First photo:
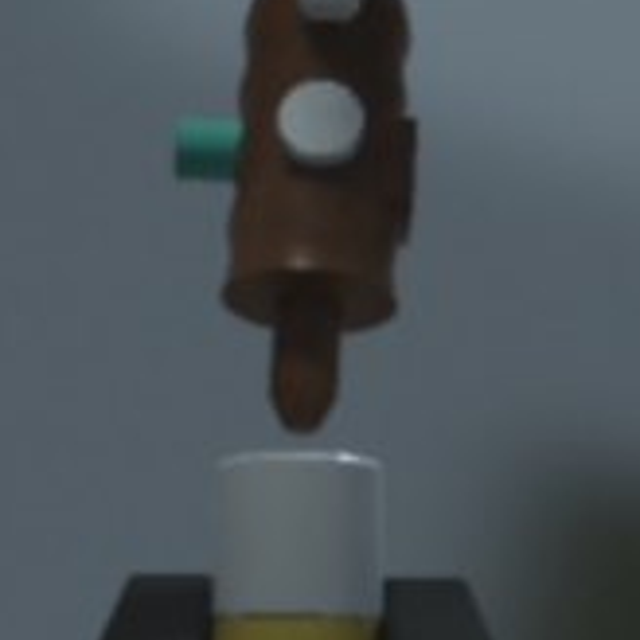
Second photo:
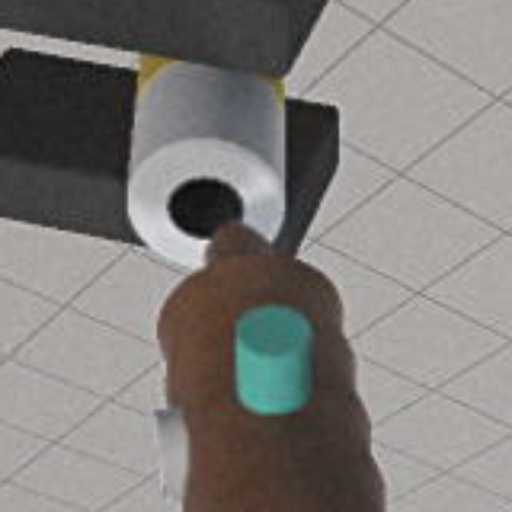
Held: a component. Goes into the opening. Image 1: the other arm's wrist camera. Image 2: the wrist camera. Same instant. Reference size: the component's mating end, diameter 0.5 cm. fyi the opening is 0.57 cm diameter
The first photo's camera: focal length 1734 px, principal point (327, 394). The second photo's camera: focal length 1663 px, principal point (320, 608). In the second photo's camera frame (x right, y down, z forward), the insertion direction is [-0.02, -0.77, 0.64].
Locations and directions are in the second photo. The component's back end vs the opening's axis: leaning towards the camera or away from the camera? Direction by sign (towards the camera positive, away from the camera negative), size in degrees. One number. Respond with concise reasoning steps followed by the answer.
If it were straight, the component would be seen about 38° from end-on
It's seen about 41° from end-on
Its back end leans 41 - 38 = 3° away from the camera, so its tip points towards the camera
Final answer: -3
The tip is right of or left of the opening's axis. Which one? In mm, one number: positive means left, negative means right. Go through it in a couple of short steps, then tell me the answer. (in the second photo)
Tip at (233, 233), opening at (205, 209)
Gap along the axis ≈ 2.9 mm
Pushed straight in, it lands at (234, 209)
Its miss has a component of 28.6 px right
Scale that way ≈ 13.75 px/mm
Offset = 28.6 / 13.75 = 2.1 mm
Final answer: -2.1
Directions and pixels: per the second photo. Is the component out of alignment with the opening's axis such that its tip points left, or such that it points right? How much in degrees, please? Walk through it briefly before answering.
Tip at (233, 233)
20 mm back along its center line: (271, 437)
If it were straight, that would be at (228, 429)
The difference has a component of 43.6 px right
At about 15.53 px/mm, that's 43.6 / 15.53 = 2.8 mm
Its back end leans asin(2.8 / 20) = 8° that way, so its tip points left
Final answer: left, 8 degrees
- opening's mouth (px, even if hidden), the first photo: (299, 464)
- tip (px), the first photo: (300, 428)
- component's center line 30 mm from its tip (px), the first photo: (326, 53)
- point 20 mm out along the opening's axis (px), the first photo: (304, 186)
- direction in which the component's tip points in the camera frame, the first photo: [-0.06, 0.94, -0.32]
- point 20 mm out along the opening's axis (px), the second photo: (197, 398)
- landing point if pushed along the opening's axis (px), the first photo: (300, 468)
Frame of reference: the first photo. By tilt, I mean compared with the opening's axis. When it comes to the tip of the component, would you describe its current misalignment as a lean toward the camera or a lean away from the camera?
Toward
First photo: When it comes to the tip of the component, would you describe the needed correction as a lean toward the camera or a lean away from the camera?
Away
